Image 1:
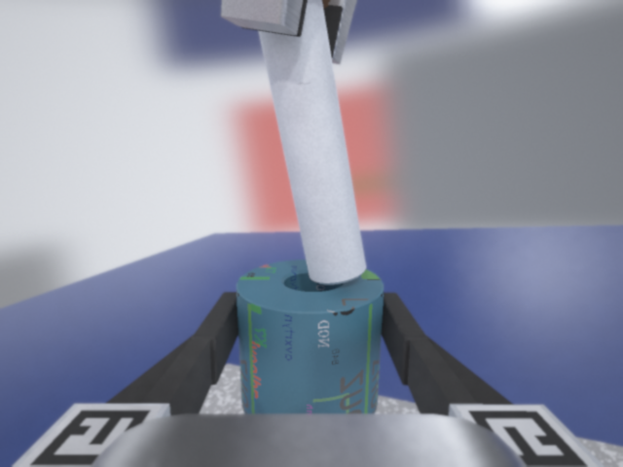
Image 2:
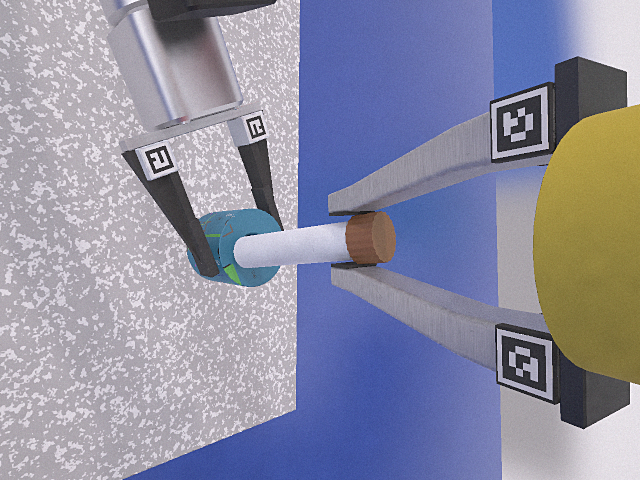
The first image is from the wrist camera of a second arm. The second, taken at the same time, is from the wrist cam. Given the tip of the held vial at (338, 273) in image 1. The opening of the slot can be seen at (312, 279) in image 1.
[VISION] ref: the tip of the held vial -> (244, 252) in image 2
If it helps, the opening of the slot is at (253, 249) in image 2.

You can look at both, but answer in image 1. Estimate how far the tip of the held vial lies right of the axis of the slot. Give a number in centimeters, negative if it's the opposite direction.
0.8
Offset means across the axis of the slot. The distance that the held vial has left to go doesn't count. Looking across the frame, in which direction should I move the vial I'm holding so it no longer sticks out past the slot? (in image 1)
To the left.
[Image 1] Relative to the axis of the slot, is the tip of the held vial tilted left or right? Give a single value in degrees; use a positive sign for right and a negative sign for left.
11
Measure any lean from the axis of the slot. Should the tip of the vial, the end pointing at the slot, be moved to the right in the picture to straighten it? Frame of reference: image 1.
No
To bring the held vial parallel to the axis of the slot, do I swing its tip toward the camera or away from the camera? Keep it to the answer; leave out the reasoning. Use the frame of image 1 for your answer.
toward
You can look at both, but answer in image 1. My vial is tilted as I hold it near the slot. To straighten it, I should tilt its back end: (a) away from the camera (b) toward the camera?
a
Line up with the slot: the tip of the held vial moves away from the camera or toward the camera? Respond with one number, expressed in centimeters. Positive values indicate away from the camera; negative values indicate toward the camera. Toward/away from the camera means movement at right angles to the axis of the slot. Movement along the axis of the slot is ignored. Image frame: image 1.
0.2
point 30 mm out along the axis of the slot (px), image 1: (313, 192)
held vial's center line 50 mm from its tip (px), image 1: (309, 120)
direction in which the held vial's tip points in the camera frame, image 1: [0.19, 0.95, 0.24]
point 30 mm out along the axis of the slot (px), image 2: (283, 250)
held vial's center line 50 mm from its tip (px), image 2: (309, 245)
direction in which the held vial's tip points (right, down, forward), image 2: [-0.78, 0.09, 0.62]
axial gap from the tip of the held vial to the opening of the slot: 0.3 cm
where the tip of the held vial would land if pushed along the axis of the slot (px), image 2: (241, 252)
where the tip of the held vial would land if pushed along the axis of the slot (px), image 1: (337, 282)
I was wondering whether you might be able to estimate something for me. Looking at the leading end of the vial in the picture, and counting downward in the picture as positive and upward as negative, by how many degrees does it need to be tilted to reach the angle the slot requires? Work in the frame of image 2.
-6°
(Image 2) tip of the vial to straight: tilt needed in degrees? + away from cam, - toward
+9°
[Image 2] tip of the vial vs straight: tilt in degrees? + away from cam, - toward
-9°
